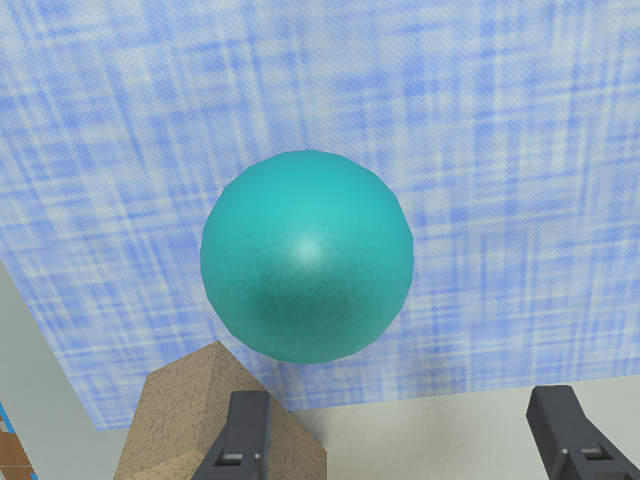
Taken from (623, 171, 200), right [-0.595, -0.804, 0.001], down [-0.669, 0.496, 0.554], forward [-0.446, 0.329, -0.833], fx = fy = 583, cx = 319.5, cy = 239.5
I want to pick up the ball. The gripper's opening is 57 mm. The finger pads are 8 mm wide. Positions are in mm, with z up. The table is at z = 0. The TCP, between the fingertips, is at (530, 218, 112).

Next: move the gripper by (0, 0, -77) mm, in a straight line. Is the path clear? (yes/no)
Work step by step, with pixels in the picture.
Path of the gripper's tip: (399, 403) to (372, 221)
Height above the table: 112 mm to 35 mm
After 43 mm, a finger hits the ball at (279, 300).
Answer: no
